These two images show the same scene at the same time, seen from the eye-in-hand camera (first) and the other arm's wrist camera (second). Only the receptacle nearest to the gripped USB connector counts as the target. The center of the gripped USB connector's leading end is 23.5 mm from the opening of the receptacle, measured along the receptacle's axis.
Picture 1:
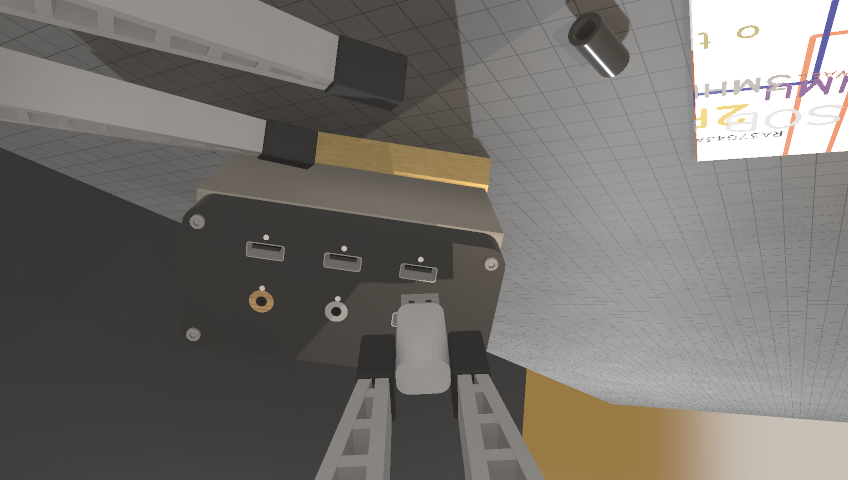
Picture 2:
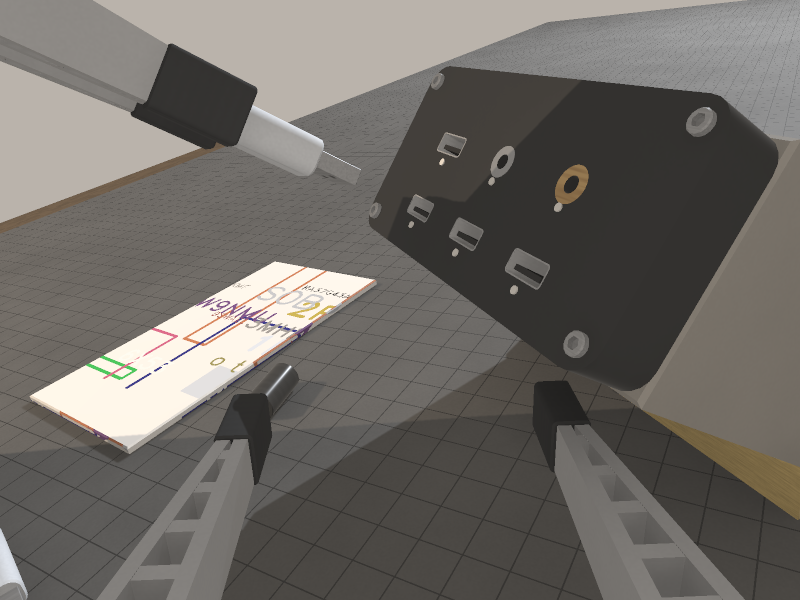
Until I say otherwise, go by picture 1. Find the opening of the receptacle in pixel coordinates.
[418, 272]
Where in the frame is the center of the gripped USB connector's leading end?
[419, 299]
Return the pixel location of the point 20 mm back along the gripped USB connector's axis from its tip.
[421, 330]
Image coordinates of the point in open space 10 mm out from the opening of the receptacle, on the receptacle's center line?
[418, 284]
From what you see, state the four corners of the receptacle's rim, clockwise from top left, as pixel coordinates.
[401, 263], [436, 268], [434, 281], [399, 277]
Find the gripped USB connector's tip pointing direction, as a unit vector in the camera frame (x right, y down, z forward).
[-0.02, -0.36, 0.93]
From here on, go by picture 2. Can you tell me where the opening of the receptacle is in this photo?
[420, 208]
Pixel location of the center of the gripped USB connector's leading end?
[349, 177]
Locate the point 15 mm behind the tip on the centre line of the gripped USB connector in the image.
[300, 154]
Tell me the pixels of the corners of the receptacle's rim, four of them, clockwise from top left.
[415, 195], [433, 205], [425, 221], [407, 210]
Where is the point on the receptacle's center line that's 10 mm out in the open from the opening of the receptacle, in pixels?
[391, 194]
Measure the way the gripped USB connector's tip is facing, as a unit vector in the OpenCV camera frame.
[0.81, 0.31, 0.50]
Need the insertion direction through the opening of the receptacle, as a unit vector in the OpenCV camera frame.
[0.81, 0.31, 0.50]
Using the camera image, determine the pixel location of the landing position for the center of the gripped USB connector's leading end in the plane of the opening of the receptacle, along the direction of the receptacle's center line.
[418, 210]
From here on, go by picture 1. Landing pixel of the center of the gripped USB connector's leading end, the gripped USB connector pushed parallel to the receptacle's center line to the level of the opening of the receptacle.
[418, 270]
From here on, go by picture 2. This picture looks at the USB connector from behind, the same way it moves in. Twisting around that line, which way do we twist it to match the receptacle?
Clockwise.
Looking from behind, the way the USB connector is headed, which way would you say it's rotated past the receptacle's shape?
Counterclockwise.
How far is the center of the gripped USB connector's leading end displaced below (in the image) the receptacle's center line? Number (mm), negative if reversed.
0.9
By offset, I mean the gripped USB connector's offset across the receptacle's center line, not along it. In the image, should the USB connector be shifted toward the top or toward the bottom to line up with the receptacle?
Toward the top
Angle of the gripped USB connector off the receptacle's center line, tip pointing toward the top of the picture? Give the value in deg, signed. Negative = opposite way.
0.0
